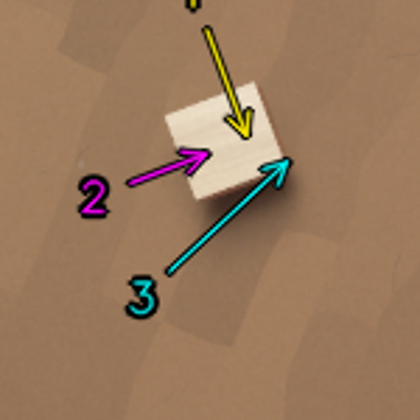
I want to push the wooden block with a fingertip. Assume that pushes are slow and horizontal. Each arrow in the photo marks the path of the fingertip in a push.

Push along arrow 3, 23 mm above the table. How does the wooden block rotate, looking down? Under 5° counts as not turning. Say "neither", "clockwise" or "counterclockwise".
counterclockwise
